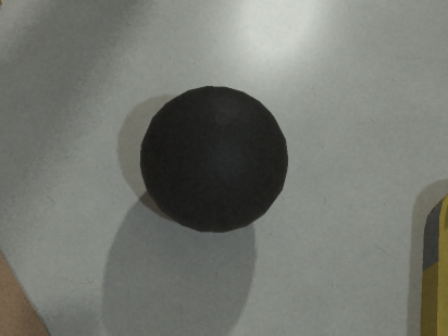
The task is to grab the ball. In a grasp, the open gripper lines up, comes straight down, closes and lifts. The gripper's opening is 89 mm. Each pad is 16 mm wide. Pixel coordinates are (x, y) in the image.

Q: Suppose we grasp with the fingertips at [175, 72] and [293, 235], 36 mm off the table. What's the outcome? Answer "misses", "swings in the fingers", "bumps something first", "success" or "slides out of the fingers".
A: success
